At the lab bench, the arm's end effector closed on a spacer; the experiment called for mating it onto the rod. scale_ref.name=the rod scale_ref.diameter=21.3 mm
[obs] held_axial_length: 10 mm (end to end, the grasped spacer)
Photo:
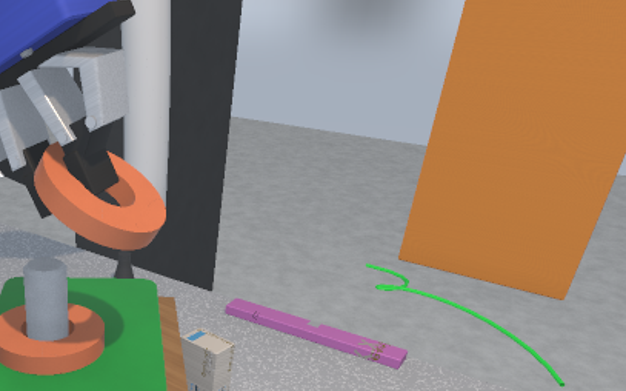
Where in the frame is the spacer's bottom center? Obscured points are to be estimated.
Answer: (96, 203)
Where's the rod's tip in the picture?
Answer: (44, 264)
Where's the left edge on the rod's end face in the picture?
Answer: (27, 264)
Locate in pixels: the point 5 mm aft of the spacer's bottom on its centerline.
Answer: (101, 194)
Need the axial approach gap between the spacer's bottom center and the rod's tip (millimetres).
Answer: 35.5 mm
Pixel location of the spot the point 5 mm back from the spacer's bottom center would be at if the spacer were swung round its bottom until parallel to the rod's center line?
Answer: (96, 191)
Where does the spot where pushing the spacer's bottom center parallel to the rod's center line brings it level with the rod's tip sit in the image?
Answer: (96, 278)
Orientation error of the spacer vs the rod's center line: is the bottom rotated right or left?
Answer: left
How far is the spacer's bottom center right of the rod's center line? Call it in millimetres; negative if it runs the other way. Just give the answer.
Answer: 24.0
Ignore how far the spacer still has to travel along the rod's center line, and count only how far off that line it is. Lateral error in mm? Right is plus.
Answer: 24.0 mm
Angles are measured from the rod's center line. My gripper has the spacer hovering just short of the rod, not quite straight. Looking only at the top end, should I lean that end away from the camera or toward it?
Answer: Away from the camera.
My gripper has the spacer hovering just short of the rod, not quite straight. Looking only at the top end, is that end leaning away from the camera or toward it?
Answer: Toward the camera.
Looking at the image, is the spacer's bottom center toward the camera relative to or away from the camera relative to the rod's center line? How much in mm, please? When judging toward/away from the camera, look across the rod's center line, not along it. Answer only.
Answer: toward, 17.3 mm
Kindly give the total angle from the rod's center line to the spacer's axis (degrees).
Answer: 30 degrees
